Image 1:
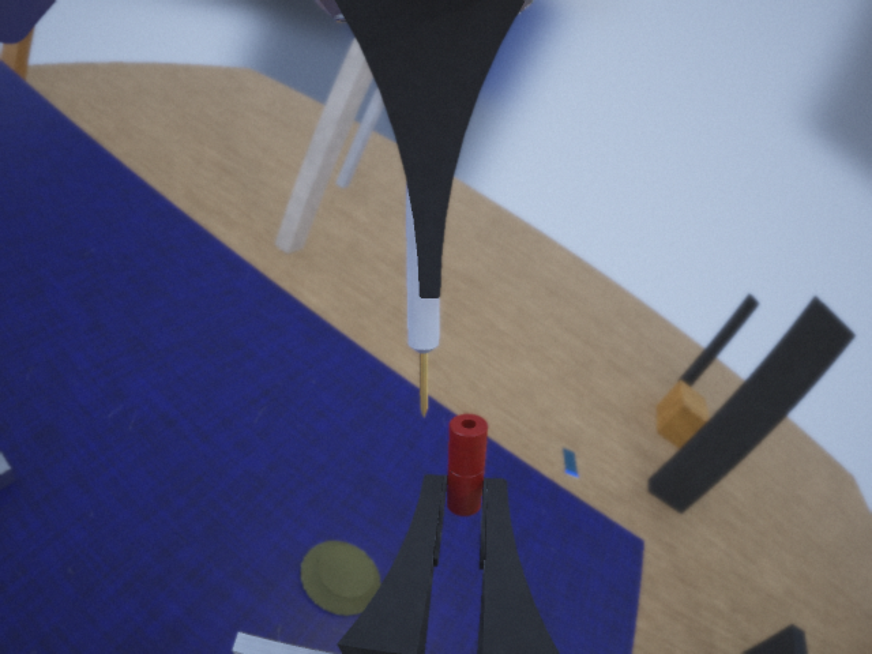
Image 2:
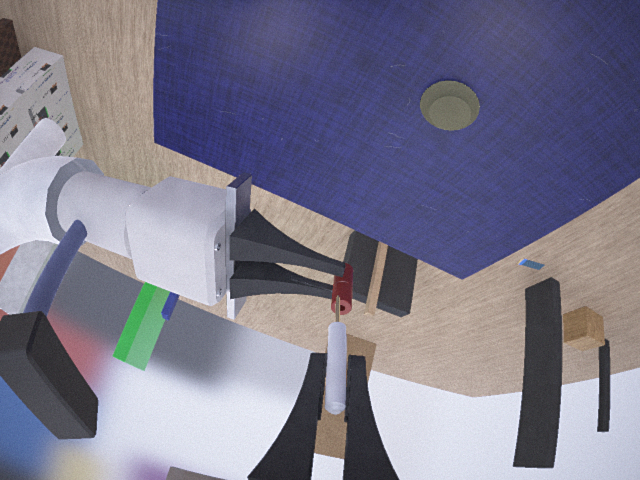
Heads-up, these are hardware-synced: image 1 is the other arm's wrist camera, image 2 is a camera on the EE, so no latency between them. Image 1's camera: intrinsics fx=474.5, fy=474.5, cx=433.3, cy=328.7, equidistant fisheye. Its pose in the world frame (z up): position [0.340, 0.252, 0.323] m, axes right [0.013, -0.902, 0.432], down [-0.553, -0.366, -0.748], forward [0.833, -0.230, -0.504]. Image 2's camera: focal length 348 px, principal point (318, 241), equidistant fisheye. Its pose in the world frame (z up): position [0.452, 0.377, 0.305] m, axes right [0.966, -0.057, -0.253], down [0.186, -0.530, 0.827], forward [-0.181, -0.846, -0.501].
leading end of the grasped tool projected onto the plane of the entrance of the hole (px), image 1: (424, 429)
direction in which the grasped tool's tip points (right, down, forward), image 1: [0.00, 0.93, 0.38]
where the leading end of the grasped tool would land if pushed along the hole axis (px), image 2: (338, 289)
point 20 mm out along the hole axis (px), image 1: (472, 362)
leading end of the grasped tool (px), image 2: (338, 295)
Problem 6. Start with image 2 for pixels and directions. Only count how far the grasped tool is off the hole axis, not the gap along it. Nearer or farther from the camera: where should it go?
farther
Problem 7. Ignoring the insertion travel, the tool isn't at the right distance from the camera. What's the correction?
Move it farther from the camera.
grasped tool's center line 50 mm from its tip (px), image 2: (336, 377)
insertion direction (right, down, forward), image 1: [-0.01, 0.91, 0.42]
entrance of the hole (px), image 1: (468, 423)
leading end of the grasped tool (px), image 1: (424, 417)
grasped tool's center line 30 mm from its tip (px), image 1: (423, 315)
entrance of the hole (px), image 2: (341, 308)
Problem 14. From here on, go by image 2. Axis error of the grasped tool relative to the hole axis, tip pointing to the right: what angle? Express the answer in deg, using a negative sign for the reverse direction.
-2.6
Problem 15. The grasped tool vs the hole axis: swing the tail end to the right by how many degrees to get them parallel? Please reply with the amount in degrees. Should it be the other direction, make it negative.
-2.6
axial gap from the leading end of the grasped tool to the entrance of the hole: 4.1 mm
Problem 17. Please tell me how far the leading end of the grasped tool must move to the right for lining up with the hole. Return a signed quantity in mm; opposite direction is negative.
2.2
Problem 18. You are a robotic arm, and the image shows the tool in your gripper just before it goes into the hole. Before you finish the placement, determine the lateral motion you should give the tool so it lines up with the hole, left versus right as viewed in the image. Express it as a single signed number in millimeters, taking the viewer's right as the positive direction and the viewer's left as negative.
+2.2 mm
